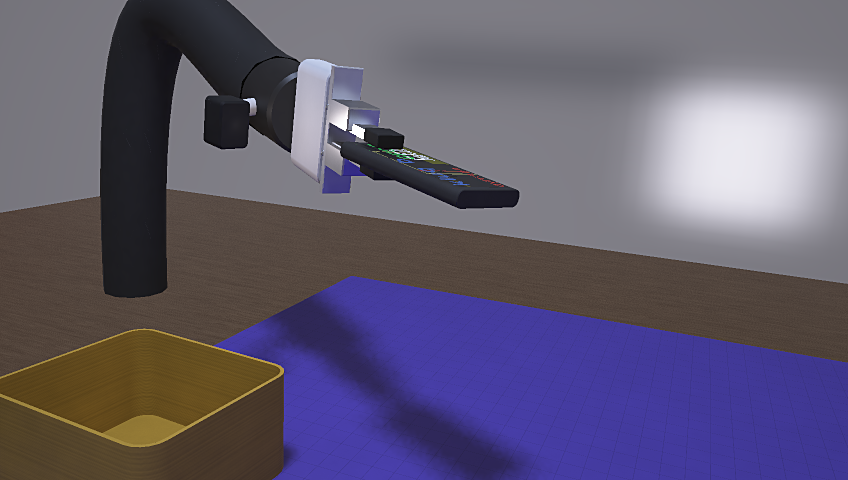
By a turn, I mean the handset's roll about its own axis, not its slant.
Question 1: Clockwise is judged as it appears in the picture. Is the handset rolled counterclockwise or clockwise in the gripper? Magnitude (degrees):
4° clockwise

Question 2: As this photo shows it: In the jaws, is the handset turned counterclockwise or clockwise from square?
clockwise
